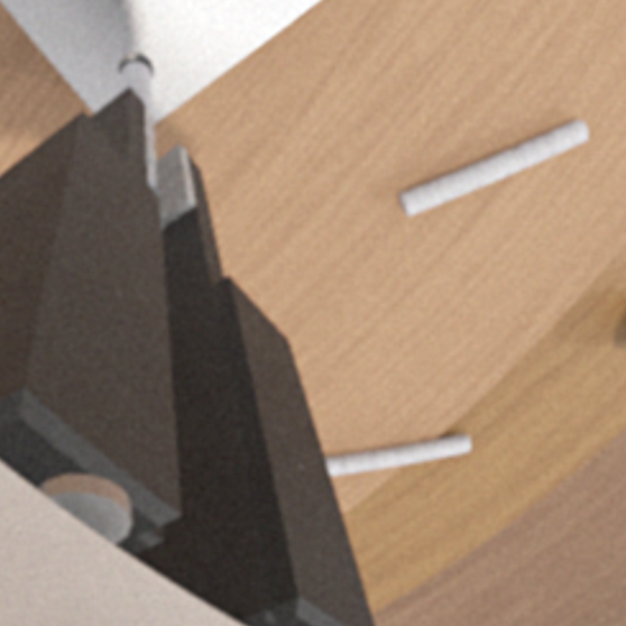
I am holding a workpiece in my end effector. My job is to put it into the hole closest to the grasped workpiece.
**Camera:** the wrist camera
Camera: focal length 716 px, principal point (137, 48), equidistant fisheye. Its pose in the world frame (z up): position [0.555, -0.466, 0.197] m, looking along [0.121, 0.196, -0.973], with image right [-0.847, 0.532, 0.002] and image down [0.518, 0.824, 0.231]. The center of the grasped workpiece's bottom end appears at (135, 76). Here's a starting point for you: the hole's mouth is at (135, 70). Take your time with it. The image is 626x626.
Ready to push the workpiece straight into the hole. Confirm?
Yes. It's lined up and straight, so push it straight in.
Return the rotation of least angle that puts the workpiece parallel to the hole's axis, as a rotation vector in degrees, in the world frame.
[0, 0, 0]
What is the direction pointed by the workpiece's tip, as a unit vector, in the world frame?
[0.00, 0.00, -1.00]
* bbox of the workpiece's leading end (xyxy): [122, 64, 148, 88]
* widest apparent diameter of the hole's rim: 34 px
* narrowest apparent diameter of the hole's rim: 33 px
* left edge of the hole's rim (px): (118, 70)
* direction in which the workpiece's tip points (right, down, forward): [0.00, -0.23, 0.97]
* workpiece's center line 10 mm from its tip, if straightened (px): (135, 87)
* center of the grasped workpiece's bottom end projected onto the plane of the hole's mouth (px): (135, 70)
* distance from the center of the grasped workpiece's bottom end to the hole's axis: 0 mm
